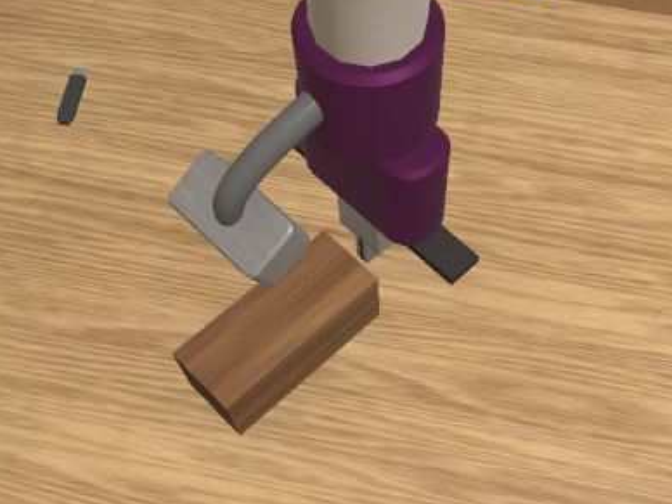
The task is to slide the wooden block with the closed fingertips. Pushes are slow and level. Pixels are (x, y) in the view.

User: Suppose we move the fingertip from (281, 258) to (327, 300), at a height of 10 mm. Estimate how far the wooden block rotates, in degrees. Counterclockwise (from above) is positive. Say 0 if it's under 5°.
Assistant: -29
